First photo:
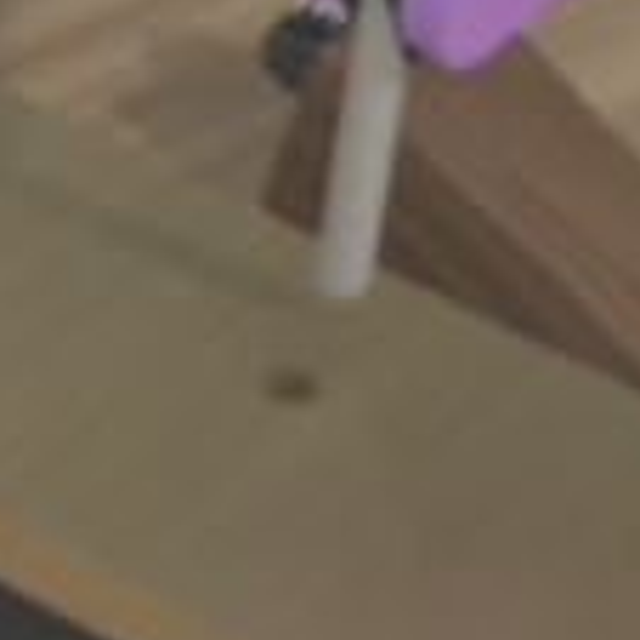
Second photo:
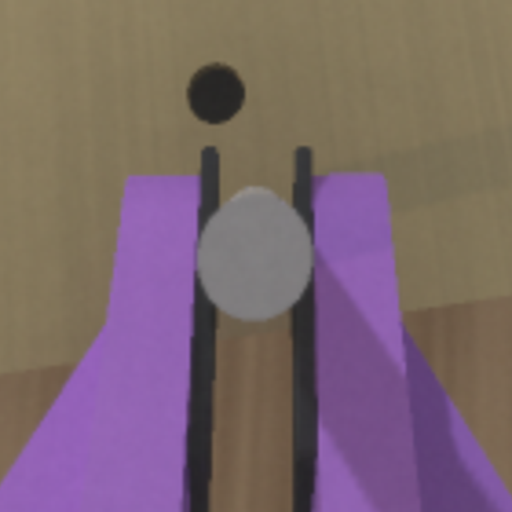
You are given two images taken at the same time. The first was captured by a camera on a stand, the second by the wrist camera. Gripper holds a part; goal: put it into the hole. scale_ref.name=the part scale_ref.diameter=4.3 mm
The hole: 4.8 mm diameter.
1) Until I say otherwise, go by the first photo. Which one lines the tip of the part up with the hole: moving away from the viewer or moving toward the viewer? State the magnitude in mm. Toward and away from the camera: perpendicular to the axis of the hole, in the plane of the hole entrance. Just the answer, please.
Toward, 9.5 mm
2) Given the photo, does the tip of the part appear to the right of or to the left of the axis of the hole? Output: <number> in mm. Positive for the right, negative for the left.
2.7
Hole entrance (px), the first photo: (289, 385)
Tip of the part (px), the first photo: (339, 294)
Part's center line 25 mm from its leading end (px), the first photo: (383, 33)
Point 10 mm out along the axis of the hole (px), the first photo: (305, 284)
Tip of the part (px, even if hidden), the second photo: (255, 215)
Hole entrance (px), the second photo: (215, 93)
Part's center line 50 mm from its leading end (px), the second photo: (255, 248)
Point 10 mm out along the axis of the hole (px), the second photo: (212, 85)
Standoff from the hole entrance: 2.6 mm
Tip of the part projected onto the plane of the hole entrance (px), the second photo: (255, 214)
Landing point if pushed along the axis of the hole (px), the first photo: (334, 320)
